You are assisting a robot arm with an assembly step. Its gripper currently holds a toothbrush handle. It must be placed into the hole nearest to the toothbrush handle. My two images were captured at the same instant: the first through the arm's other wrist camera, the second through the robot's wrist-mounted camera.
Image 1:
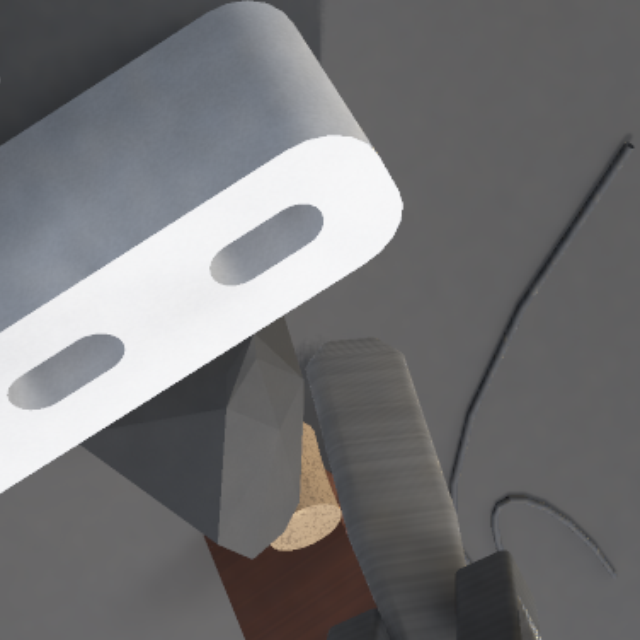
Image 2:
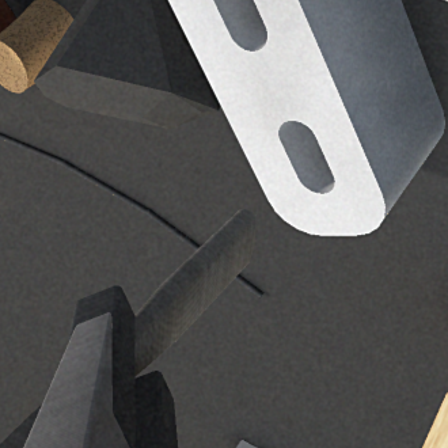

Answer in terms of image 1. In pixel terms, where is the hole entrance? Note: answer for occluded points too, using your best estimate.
(267, 245)
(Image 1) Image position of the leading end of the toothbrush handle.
(350, 345)
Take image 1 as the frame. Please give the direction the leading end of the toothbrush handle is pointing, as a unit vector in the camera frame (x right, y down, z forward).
[-0.27, -0.76, 0.60]
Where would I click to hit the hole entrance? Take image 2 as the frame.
(306, 158)
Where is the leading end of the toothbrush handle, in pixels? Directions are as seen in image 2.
(251, 229)
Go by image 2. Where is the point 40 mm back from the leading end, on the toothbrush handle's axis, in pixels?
(155, 326)
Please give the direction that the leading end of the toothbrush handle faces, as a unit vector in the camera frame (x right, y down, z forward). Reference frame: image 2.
[0.58, -0.45, 0.69]
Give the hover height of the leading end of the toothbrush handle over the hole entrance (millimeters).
23.8 mm
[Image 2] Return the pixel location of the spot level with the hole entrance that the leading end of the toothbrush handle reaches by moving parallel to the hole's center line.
(300, 172)
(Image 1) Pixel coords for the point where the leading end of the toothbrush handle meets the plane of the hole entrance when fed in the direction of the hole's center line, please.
(295, 244)
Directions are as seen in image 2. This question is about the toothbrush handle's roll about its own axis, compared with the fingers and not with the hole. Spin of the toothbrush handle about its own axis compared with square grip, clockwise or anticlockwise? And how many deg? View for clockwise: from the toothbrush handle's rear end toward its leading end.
clockwise, 30.8 degrees
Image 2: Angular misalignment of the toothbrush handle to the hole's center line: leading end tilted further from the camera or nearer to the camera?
further
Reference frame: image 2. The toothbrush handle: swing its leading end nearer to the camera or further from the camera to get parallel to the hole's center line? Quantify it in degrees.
nearer, 10.9 degrees
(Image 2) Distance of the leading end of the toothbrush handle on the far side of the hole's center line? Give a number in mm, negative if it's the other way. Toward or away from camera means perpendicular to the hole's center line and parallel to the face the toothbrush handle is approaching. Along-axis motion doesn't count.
+5.1
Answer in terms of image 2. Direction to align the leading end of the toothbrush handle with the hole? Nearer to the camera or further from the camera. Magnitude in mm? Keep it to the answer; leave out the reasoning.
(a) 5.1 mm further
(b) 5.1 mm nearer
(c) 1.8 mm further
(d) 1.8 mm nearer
b
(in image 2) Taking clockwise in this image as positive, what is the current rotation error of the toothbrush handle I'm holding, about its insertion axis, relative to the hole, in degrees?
+30.1°
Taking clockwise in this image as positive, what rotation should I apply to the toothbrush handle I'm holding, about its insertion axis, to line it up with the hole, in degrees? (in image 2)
-30.1°
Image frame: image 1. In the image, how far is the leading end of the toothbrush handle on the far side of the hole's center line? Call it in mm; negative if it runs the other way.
+3.1
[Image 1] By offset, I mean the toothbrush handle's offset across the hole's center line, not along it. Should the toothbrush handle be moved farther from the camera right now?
No
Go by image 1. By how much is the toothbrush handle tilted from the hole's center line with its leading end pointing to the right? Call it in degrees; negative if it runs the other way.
+9.3
